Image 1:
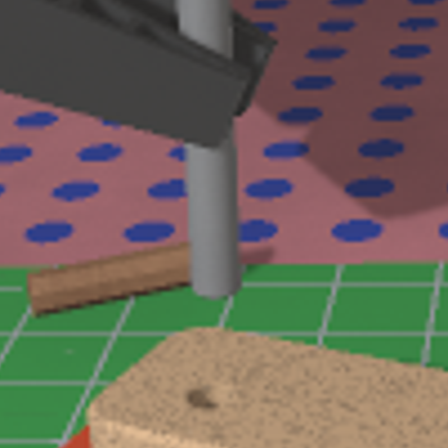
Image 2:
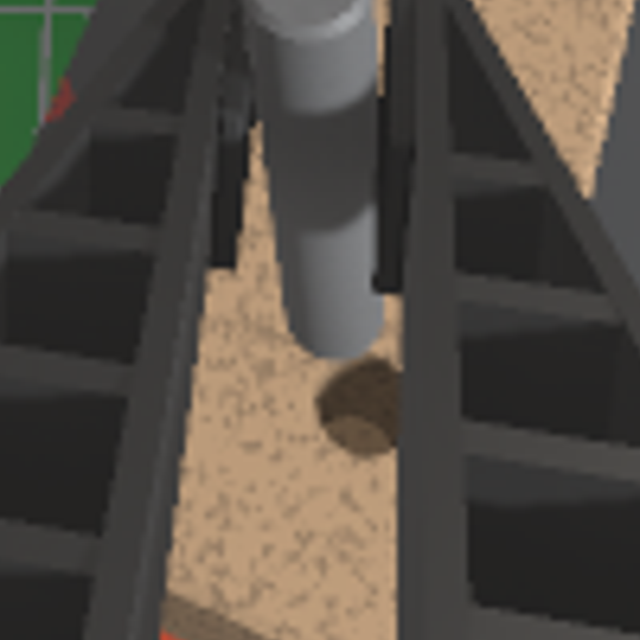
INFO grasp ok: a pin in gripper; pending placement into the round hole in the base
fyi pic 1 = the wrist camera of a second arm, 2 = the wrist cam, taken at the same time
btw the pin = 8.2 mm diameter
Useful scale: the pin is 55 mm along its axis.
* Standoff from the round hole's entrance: 18 mm
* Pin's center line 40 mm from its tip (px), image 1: (206, 55)
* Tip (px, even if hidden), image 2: (333, 311)
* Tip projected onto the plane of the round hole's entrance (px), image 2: (326, 378)
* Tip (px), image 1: (216, 290)
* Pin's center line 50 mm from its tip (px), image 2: (309, 11)
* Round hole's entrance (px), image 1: (211, 396)

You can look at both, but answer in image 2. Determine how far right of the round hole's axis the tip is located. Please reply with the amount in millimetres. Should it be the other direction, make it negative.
-4

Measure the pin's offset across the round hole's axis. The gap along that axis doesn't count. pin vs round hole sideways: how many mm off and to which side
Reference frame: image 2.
4 mm, left
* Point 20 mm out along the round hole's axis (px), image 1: (200, 290)
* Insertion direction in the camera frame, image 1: [0.09, 0.89, 0.45]
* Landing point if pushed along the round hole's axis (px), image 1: (226, 387)

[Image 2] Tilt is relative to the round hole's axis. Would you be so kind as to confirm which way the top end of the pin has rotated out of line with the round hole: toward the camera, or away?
Away

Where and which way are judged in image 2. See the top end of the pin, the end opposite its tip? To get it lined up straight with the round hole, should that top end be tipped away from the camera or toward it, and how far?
Toward the camera, 2 degrees.

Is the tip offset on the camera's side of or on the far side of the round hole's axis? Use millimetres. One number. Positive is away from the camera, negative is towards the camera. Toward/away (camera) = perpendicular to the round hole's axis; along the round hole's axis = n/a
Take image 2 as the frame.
1
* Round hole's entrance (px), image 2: (363, 403)
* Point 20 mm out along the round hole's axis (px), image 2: (376, 332)
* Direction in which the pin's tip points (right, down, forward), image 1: [0.04, 0.92, 0.40]

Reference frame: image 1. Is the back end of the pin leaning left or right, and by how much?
Right, 3°

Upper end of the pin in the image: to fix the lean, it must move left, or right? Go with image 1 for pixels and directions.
left
